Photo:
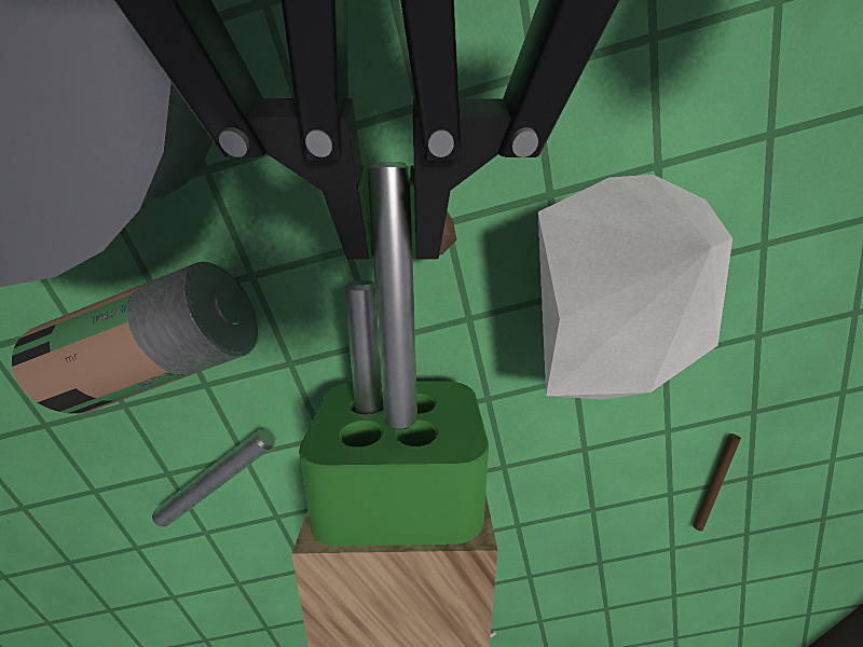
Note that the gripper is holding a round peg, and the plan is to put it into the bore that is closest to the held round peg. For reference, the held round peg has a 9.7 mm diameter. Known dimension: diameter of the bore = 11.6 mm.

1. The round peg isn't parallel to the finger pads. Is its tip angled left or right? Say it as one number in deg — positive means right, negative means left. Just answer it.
+0.7
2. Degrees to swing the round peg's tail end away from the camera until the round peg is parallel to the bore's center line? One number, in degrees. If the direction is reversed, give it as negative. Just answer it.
-0.3
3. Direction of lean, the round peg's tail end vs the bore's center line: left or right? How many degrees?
0.7° left
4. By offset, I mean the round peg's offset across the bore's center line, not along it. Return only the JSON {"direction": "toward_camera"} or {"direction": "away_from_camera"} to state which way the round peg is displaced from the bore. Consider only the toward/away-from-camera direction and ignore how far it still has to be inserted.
{"direction": "toward_camera"}
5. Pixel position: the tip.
(401, 422)
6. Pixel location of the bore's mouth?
(416, 432)
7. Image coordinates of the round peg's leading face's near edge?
(400, 429)
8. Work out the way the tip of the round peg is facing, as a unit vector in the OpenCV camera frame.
[0.01, 0.94, 0.34]
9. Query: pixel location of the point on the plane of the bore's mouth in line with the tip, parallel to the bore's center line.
(401, 435)
